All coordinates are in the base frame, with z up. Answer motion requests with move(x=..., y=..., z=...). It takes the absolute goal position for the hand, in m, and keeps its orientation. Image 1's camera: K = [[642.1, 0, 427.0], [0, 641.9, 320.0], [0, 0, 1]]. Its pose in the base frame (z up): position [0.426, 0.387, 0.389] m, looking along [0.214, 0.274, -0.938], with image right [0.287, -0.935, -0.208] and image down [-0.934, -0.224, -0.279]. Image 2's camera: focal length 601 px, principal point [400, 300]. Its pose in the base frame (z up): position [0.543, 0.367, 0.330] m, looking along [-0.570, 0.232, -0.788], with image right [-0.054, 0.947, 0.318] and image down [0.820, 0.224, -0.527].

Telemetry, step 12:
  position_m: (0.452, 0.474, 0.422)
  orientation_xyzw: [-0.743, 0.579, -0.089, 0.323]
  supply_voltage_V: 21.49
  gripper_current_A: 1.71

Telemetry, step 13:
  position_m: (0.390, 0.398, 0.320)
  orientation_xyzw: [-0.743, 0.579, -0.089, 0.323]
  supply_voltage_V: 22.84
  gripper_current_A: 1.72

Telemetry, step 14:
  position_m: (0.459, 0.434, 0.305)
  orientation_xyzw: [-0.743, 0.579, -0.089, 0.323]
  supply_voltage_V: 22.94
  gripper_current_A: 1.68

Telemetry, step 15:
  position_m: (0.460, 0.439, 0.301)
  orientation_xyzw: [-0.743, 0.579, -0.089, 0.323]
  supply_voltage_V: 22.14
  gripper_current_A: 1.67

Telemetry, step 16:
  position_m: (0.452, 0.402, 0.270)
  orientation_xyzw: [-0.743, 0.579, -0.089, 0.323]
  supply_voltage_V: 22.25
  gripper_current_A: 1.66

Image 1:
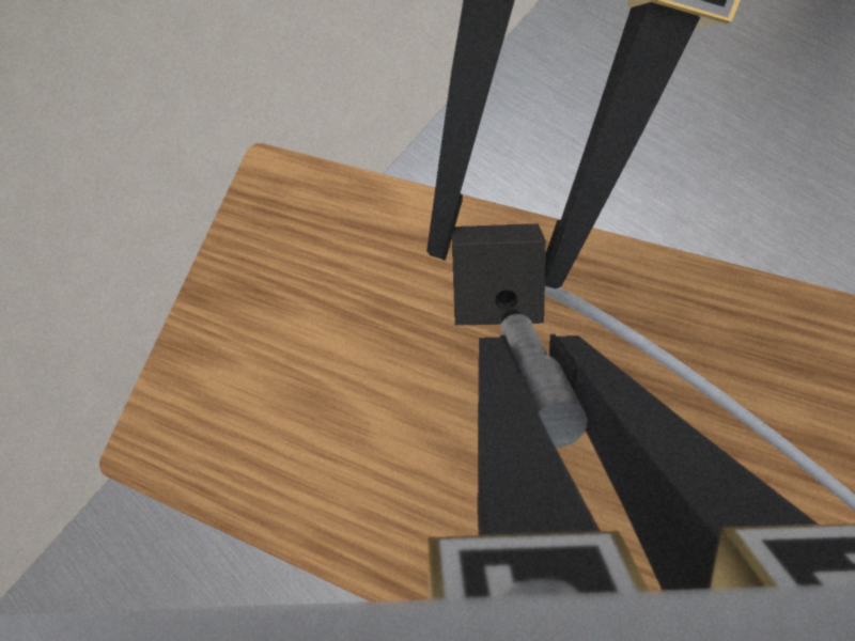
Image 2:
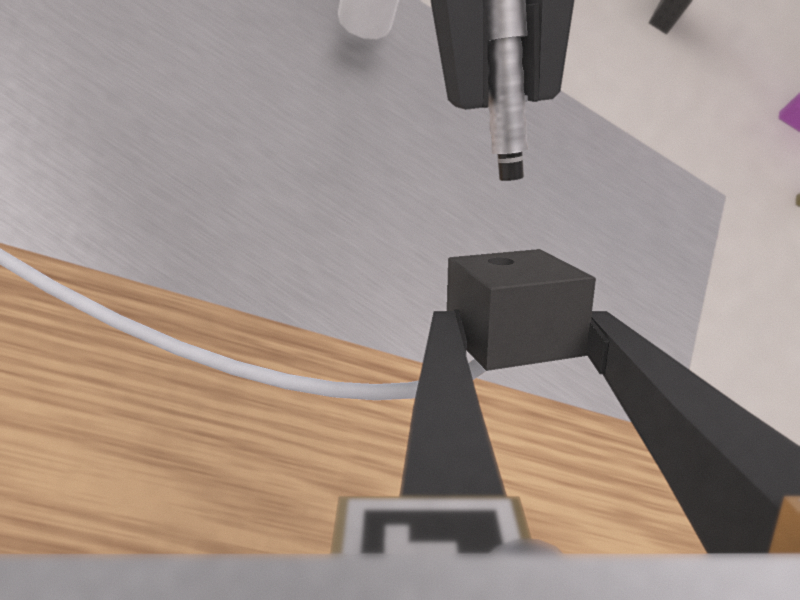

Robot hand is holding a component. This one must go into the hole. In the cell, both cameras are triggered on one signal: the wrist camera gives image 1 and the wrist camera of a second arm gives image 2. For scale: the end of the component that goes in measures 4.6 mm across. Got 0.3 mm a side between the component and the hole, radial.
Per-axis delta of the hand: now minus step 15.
(-0.008, -0.037, -0.031)
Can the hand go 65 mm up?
move(x=0.452, y=0.402, z=0.335)
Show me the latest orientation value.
[-0.743, 0.579, -0.089, 0.323]
